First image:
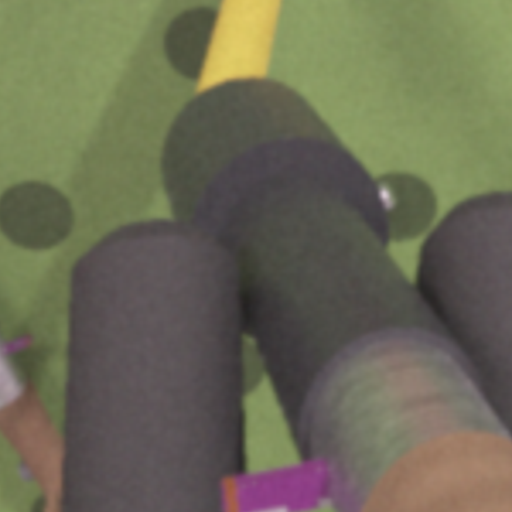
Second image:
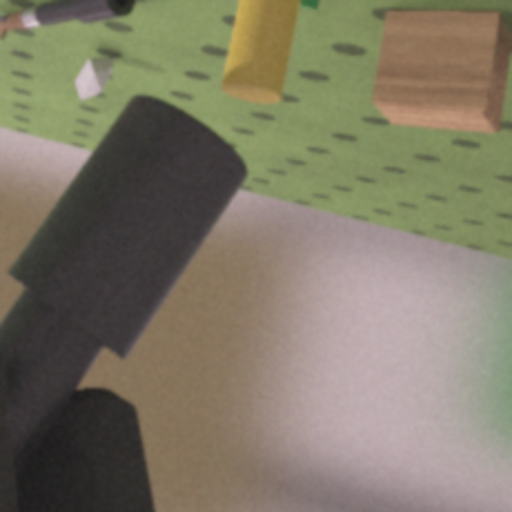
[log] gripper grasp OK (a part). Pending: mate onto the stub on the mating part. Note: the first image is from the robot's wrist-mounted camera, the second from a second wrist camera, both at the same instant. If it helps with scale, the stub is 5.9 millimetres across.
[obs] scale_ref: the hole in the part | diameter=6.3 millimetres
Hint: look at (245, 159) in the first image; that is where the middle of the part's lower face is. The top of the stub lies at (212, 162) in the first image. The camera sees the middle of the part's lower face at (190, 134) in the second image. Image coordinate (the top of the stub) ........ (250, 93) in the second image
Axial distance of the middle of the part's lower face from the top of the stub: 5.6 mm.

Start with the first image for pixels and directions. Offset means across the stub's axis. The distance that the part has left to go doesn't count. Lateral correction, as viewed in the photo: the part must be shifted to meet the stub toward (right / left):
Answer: Left
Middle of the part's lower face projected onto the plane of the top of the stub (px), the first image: (252, 124)
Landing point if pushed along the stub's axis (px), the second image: (201, 80)
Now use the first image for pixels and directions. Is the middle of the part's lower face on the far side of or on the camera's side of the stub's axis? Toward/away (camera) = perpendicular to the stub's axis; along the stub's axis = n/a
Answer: Camera's side
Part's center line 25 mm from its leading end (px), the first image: (300, 257)
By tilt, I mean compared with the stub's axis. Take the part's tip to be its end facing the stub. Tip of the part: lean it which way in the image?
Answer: Right
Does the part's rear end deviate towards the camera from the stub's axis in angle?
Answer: Yes
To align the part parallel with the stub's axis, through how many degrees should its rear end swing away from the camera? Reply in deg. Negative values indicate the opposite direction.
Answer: 18.7
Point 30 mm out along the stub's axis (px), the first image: (152, 405)
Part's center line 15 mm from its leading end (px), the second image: (102, 261)
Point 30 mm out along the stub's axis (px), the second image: (187, 402)
